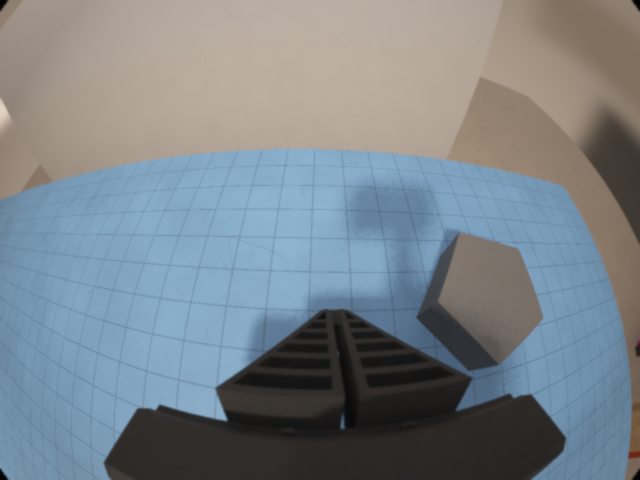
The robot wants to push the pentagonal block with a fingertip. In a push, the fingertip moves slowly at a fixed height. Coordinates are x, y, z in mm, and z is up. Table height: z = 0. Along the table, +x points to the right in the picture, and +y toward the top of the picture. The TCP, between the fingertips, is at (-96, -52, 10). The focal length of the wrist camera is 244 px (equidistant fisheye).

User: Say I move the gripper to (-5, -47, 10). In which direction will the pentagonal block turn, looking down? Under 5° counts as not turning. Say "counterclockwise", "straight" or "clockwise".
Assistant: straight
